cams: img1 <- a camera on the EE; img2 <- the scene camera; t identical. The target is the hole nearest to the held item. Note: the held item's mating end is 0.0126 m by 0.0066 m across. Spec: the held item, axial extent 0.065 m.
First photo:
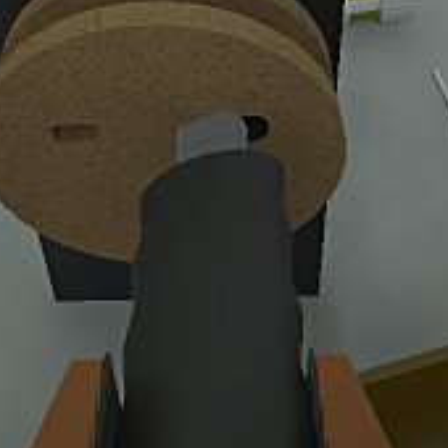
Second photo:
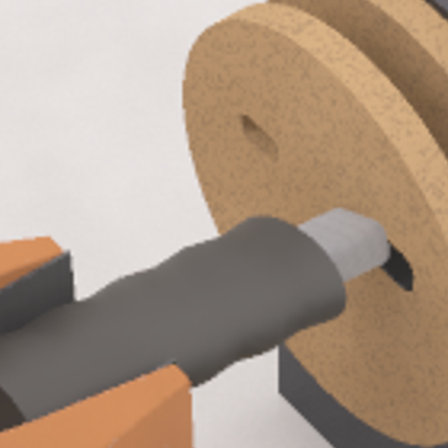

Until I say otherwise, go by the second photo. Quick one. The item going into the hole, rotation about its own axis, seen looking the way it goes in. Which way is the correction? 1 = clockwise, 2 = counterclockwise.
1
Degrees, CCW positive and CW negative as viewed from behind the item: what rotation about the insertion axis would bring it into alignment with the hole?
-25°
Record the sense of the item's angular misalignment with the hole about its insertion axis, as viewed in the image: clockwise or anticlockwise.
anticlockwise
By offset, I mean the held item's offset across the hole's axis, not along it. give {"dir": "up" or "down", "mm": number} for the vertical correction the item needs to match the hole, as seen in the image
{"dir": "down", "mm": 4.1}
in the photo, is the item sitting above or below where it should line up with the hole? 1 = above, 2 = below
1
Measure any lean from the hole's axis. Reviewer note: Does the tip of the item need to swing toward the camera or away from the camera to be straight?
The tip needs to swing 6° toward the camera.
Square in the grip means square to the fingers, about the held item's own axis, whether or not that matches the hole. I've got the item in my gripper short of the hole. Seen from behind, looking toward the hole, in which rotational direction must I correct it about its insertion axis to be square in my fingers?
Clockwise
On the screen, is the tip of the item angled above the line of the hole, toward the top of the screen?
No
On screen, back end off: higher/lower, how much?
Higher, 4°
